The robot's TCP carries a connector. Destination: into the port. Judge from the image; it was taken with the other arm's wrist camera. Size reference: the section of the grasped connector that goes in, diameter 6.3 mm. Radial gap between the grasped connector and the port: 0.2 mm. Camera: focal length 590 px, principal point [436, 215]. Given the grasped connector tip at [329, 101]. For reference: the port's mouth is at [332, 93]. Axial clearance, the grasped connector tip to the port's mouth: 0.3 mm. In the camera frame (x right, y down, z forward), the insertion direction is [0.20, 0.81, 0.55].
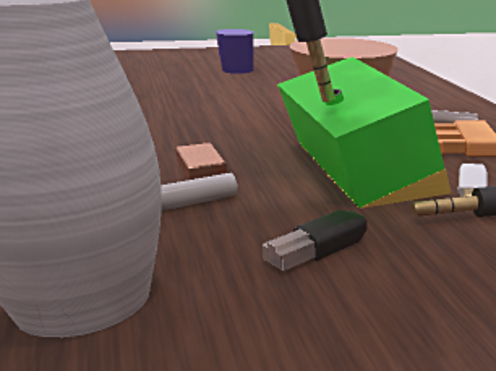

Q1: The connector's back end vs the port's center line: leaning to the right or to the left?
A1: Right
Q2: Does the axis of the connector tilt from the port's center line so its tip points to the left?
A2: Yes
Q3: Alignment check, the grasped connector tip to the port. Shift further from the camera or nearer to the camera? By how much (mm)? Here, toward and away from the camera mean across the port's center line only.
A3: Unclear from this view: probably between 7.0 mm further and 17.0 mm further. I'd look again from closer, or from another side.
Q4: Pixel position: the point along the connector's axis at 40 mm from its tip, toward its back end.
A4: [306, 13]
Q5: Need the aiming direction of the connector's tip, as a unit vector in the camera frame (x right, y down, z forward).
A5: [0.15, 0.82, 0.55]
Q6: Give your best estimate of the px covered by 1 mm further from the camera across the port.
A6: 0.7
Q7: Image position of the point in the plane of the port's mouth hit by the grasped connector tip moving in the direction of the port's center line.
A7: [329, 101]
